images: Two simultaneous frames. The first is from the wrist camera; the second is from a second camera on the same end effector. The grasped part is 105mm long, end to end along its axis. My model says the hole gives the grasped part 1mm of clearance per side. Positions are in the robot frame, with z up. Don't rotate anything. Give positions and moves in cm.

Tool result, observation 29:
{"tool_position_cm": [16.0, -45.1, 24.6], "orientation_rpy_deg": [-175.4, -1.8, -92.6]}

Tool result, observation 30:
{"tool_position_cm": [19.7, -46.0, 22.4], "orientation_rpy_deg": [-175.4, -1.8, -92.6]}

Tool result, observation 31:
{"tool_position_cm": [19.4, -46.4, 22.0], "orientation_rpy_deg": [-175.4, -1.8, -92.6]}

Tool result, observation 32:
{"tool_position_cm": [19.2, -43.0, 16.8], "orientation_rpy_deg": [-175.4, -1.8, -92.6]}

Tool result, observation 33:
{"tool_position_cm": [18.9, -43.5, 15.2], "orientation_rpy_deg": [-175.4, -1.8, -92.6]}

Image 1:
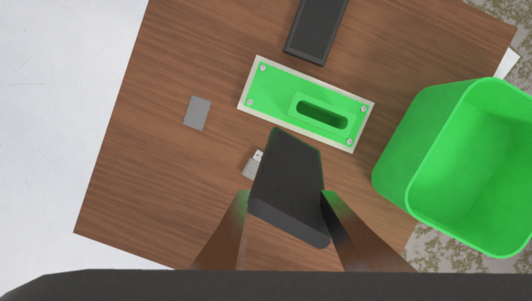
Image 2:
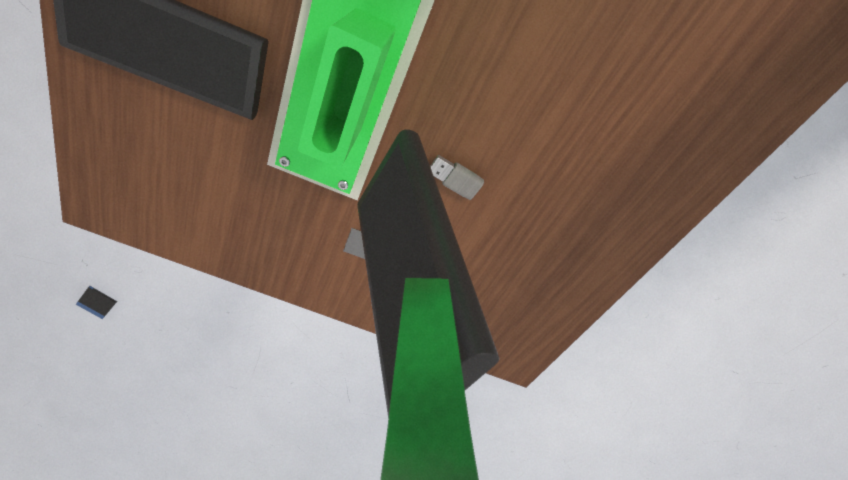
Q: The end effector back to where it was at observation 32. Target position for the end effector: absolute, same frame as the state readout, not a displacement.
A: [19.2, -43.0, 16.8]
